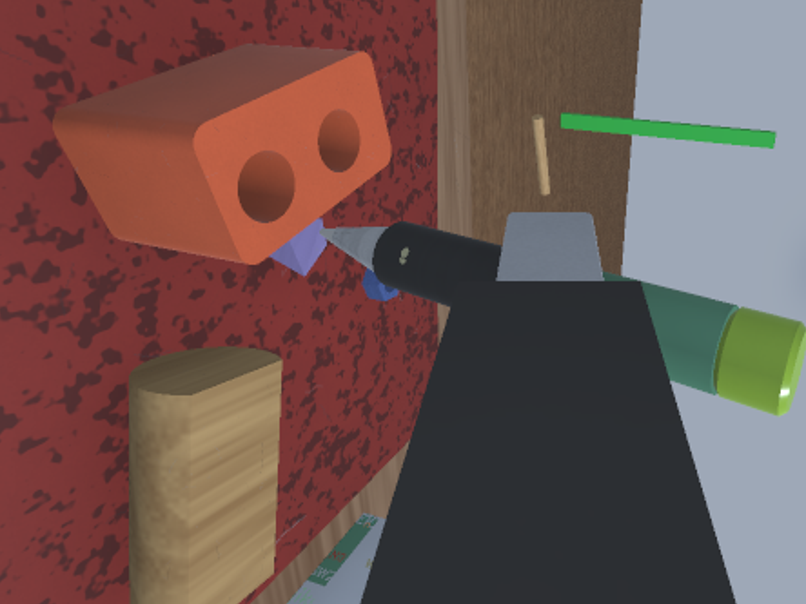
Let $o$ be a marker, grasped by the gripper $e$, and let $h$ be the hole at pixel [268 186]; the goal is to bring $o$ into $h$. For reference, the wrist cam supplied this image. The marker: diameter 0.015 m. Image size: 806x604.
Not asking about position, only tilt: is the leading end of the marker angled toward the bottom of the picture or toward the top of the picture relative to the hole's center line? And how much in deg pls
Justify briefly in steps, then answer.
Leading end at (322, 231)
50 mm back along its center line: (483, 278)
If it were straight, that would be at (511, 263)
The difference has a component of 17.4 px toward the bottom of the picture
At about 4.71 px/mm, that's 17.4 / 4.71 = 3.7 mm
Its tail end leans asin(3.7 / 50) = 4° that way, so its leading end points toward the top of the picture
Final answer: up, 4°
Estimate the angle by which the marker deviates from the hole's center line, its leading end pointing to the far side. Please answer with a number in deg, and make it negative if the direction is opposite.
13
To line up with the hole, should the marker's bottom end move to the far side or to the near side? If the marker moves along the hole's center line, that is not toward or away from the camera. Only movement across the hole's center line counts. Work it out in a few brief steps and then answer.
Leading end at (322, 231), hole at (268, 186)
Gap along the axis ≈ 11.8 mm
Pushed straight in, it lands at (282, 225)
Its miss has a component of 20.1 px to the far side
Scale that way ≈ 3.16 px/mm
Offset = 20.1 / 3.16 = 6.4 mm
Final answer: near side
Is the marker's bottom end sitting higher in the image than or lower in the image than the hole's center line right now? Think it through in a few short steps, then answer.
Leading end at (322, 231), hole at (268, 186)
Gap along the axis ≈ 11.8 mm
Pushed straight in, it lands at (282, 225)
Its miss has a component of 35.6 px toward the bottom of the picture
Scale that way ≈ 4.1 px/mm
Offset = 35.6 / 4.1 = 8.7 mm
Final answer: lower
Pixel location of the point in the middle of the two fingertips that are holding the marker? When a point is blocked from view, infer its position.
(550, 282)
